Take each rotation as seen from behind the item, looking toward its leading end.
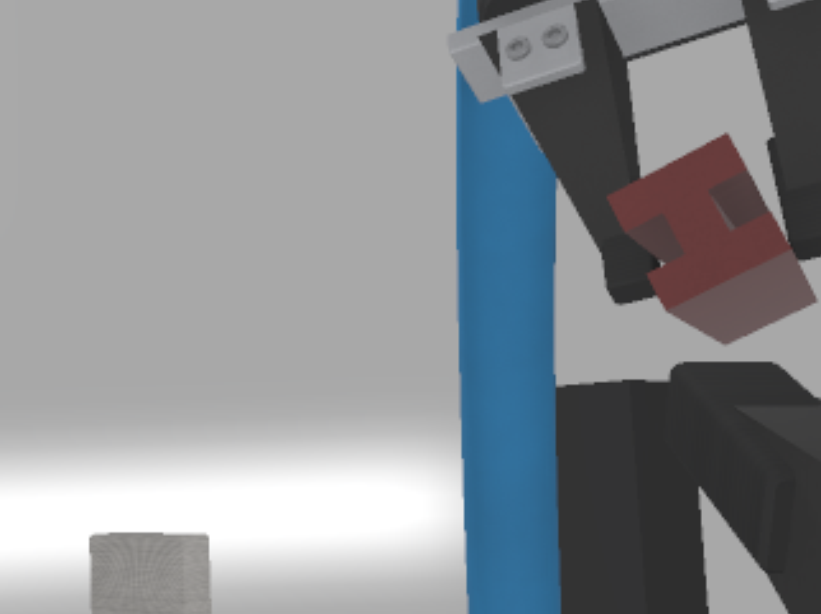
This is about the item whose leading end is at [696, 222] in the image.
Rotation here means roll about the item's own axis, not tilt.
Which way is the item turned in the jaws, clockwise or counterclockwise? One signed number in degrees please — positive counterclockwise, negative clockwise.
-13

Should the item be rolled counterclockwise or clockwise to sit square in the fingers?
Counterclockwise
